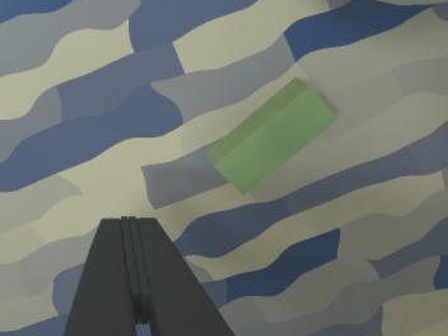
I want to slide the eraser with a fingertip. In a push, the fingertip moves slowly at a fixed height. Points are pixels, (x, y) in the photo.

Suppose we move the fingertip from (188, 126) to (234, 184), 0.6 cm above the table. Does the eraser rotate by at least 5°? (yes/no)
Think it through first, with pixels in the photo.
In the photo, it goes mostly down.
The center of mass is at (269, 136).
The push's line passes left of the center of mass.
Pushing down, left of the center of mass, turns it counterclockwise.
Answer: yes
